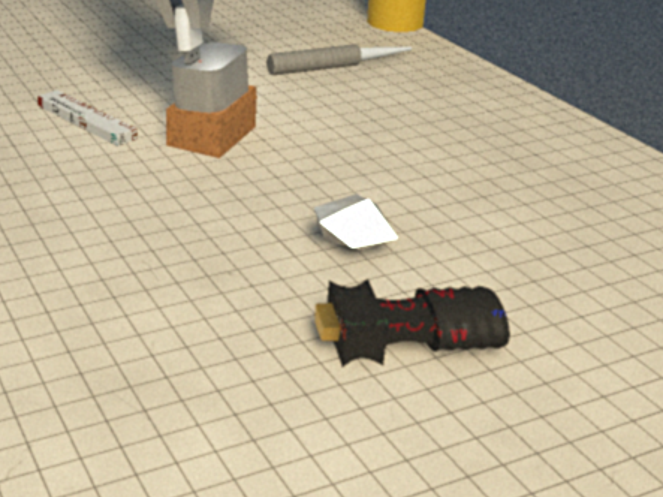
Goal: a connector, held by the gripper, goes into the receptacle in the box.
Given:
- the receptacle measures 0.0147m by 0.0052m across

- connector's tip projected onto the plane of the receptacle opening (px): x=191, y=61
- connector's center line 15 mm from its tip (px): x=189, y=37
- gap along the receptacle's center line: 0.3 mm
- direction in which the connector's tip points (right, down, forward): [0.10, 0.93, 0.37]
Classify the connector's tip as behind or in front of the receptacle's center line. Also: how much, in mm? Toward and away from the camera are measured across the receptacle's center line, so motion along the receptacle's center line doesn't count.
Hard to tell from this view: somewhere between 7.0 mm in front and 6.0 mm behind. A closer look or another angle would help.
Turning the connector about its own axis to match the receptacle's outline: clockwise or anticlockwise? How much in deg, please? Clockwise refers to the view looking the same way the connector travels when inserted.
Can't tell exactly from this view: probably between 5 degrees clockwise and 26 degrees anticlockwise. I'd look again from closer, or from another side.
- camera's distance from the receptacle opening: 64.5 cm
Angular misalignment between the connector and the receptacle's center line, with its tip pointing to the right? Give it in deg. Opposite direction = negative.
+2
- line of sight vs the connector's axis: 74 degrees
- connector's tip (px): x=191, y=60
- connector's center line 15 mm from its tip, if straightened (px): x=190, y=37
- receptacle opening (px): x=192, y=61
